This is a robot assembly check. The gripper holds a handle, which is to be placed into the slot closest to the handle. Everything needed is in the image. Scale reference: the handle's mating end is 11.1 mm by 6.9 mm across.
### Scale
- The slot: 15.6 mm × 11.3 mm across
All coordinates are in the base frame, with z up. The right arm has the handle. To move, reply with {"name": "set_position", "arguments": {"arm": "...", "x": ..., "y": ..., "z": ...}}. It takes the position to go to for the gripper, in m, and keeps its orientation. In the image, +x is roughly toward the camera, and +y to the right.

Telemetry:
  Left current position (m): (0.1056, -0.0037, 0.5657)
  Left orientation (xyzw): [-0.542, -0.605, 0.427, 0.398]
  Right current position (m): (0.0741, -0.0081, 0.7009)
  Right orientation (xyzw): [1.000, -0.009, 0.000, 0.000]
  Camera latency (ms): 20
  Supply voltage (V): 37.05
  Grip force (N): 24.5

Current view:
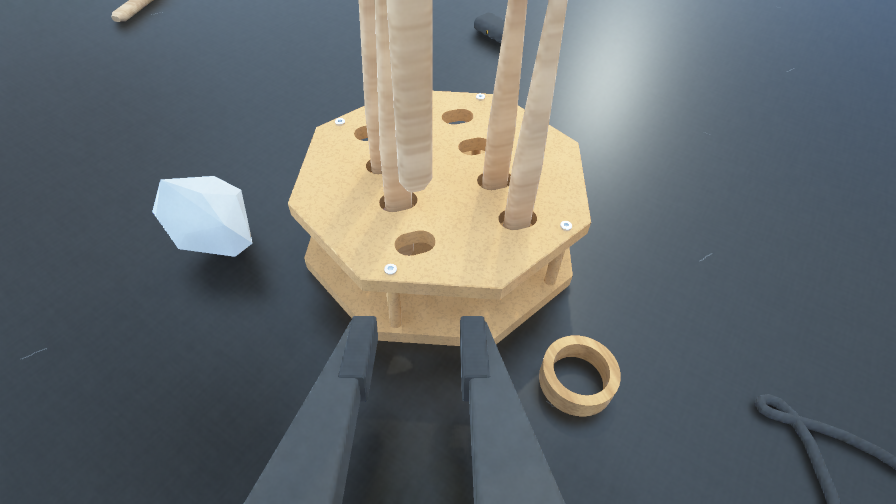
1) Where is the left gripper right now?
(0.1056, -0.0037, 0.5657)

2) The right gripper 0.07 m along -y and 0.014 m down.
{"name": "set_position", "arguments": {"arm": "right", "x": 0.0741, "y": -0.0781, "z": 0.6869}}

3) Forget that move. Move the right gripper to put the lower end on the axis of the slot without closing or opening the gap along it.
{"name": "set_position", "arguments": {"arm": "right", "x": 0.0727, "y": -0.0093, "z": 0.7009}}
